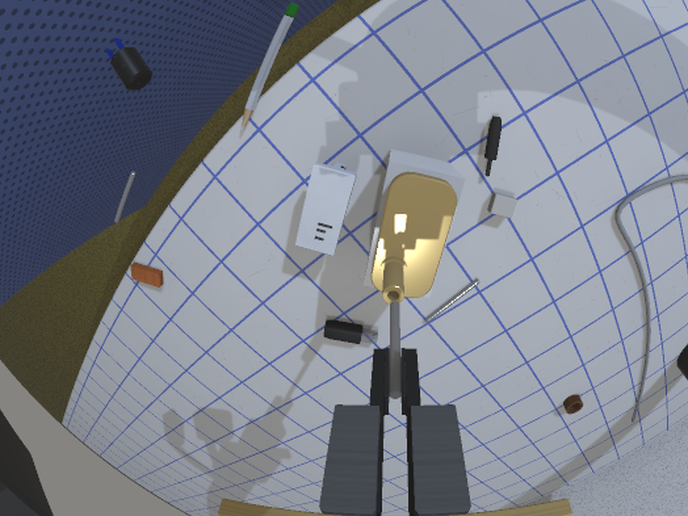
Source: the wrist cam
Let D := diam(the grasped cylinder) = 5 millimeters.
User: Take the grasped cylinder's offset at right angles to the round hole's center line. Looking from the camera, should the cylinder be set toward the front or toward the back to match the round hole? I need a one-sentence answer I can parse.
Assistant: It should be set toward the front.

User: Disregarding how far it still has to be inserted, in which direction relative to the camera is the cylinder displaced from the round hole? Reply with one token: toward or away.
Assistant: away

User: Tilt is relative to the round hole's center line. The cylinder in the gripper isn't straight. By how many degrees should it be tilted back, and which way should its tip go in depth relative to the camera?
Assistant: 4°, tip away from the camera

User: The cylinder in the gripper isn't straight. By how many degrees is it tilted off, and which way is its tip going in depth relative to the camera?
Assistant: 4°, tip toward the camera
